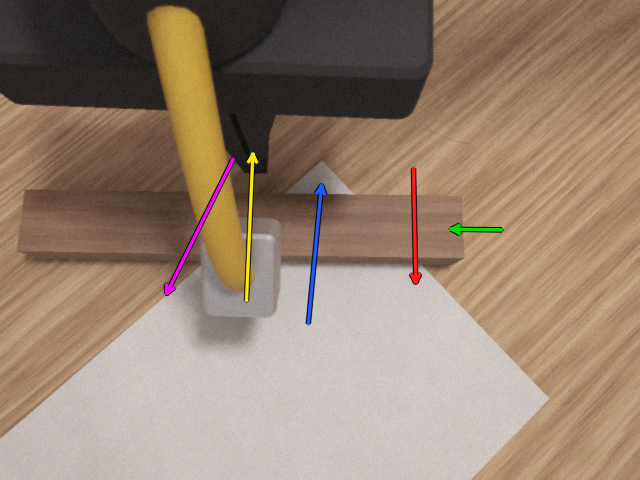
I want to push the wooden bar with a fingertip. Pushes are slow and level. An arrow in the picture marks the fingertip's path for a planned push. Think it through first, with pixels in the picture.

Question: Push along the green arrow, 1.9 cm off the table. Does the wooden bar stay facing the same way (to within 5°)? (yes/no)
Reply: Center of mass: (244, 228)
Path: (501, 229) to (451, 229)
The line of the push goes through the center of mass.
That leaves almost no lever to turn it.
Answer: yes
